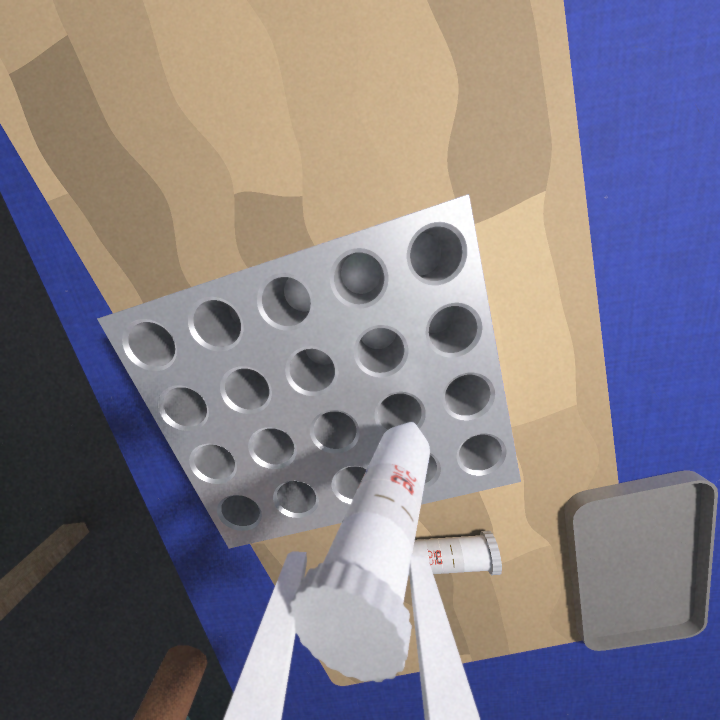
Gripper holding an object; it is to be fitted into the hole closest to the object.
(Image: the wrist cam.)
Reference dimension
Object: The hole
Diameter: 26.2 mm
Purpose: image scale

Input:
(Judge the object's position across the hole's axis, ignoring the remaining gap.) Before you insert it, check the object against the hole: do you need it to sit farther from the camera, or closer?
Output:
Closer
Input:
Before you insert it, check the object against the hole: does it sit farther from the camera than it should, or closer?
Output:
Farther
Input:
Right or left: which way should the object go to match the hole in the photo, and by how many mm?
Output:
Left, 4.9 mm
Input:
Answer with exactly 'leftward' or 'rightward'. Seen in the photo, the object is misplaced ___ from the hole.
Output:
rightward
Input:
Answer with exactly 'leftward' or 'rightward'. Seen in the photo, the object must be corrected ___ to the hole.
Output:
leftward
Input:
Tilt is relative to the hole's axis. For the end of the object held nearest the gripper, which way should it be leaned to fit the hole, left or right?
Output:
right
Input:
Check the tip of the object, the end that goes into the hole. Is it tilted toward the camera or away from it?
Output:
Away from it
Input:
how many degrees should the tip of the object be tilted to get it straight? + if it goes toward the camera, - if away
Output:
+5°
